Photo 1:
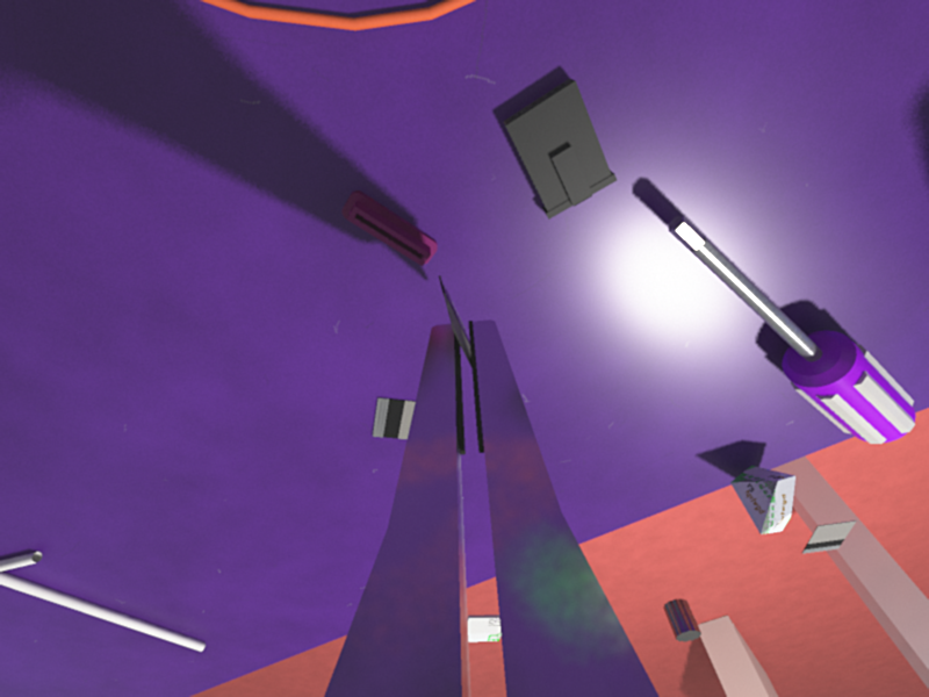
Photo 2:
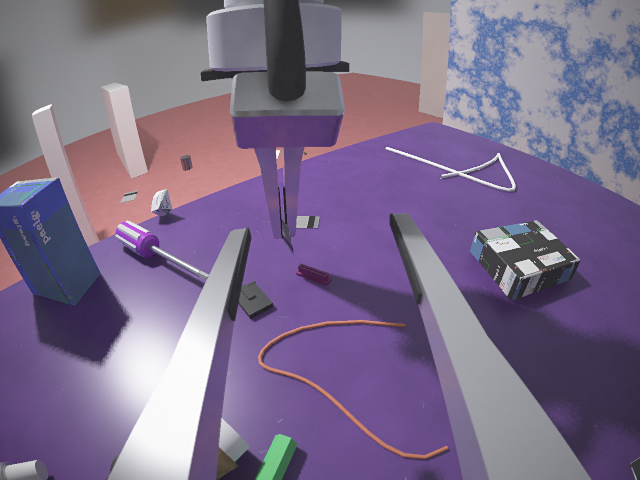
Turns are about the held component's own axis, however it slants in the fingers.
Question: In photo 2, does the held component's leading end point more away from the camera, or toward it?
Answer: away
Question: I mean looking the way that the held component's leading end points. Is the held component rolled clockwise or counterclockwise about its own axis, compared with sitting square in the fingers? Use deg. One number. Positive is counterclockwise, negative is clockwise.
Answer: 16
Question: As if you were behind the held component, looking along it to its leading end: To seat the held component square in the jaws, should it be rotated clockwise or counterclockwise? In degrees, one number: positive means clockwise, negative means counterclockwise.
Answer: 16
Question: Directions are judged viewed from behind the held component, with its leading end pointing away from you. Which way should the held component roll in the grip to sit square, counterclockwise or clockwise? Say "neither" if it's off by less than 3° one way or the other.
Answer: clockwise
